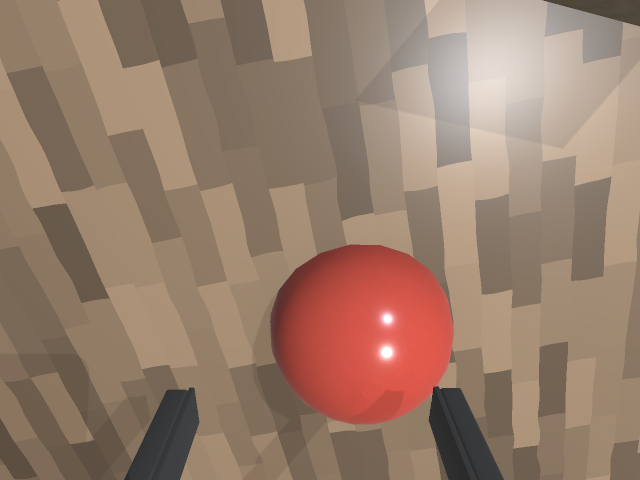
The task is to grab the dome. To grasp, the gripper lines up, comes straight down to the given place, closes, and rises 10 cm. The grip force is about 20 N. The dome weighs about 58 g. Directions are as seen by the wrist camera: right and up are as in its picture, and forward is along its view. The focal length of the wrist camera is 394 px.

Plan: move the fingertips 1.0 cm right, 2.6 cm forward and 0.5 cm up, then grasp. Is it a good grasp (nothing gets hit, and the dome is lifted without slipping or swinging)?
No.
